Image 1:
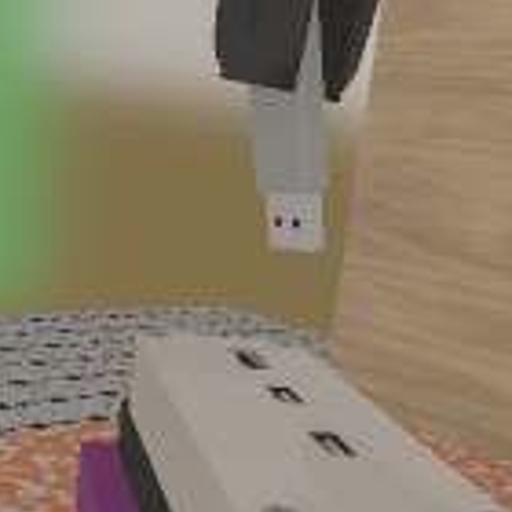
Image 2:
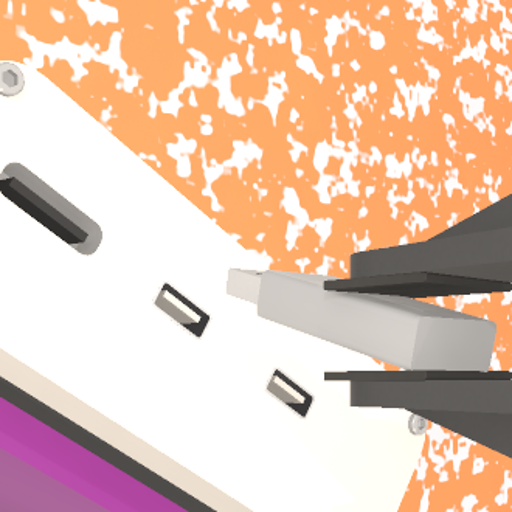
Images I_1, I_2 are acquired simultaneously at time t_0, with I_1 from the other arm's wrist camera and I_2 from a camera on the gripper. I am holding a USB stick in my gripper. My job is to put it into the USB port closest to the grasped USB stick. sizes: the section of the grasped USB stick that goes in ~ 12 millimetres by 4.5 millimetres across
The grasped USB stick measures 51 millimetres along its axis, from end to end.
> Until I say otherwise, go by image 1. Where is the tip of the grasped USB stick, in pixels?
(296, 247)
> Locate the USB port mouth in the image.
(284, 394)
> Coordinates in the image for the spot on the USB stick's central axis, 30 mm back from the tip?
(286, 100)
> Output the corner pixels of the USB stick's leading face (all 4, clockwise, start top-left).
(269, 247), (283, 243), (325, 247), (310, 252)
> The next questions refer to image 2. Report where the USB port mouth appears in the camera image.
(182, 310)
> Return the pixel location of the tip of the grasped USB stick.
(256, 283)
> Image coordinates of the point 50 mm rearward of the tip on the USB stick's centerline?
(450, 345)
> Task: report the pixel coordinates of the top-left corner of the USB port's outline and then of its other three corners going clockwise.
(165, 281), (210, 317), (199, 338), (153, 303)
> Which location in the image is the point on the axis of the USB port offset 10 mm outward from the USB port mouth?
(213, 309)
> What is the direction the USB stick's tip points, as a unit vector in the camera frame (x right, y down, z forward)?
[-0.62, -0.24, 0.75]
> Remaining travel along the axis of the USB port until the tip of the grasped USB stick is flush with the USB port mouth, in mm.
30 mm
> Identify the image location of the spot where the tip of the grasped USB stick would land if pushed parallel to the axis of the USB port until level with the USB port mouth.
(157, 289)
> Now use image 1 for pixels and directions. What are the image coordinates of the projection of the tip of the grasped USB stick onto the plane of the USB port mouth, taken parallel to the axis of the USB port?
(277, 386)
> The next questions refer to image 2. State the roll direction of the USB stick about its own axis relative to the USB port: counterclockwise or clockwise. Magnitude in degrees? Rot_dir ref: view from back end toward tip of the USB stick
counterclockwise, 30°
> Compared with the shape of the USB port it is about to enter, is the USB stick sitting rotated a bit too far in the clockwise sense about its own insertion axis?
No
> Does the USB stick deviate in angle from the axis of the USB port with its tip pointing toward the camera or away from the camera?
away
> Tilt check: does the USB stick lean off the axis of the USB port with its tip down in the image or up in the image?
up
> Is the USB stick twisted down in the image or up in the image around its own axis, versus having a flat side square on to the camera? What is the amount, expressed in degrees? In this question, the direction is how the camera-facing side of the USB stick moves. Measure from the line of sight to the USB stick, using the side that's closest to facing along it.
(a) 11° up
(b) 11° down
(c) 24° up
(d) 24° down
b
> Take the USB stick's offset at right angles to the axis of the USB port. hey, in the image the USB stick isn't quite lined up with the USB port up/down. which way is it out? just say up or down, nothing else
up
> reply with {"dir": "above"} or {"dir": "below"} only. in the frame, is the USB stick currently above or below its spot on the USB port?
{"dir": "above"}
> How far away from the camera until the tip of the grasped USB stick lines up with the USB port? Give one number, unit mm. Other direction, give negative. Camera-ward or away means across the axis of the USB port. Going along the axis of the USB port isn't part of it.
6
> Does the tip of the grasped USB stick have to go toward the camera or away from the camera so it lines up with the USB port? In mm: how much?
away, 6 mm
